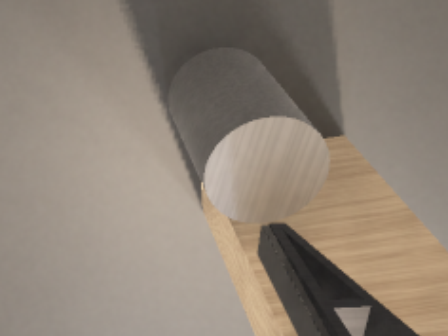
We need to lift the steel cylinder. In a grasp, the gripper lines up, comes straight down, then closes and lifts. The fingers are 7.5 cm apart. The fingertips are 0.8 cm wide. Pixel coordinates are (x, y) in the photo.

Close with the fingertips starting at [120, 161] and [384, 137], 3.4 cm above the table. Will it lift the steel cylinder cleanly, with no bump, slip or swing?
Yes
